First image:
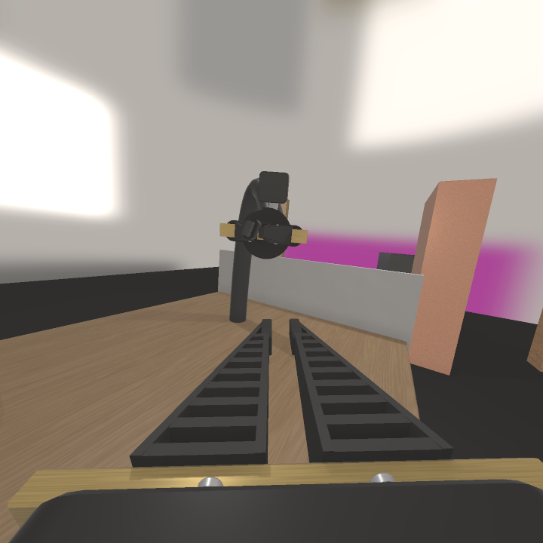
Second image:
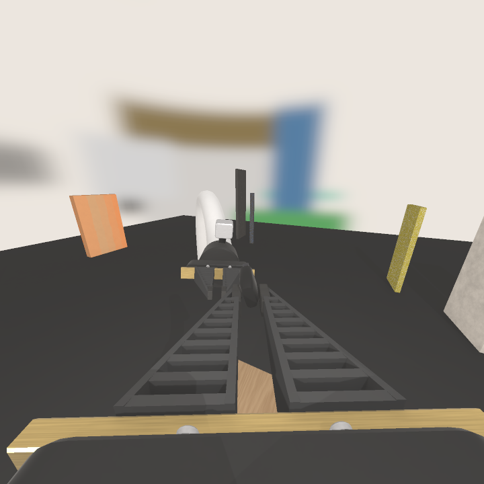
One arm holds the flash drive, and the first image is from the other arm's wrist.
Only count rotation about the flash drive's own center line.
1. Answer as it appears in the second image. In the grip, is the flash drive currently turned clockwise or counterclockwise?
counterclockwise
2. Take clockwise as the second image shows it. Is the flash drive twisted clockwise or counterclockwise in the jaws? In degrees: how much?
18° counterclockwise
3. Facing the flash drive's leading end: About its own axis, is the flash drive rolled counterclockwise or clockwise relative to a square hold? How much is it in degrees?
18° clockwise
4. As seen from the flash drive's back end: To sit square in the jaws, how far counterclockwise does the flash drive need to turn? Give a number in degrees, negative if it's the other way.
-18
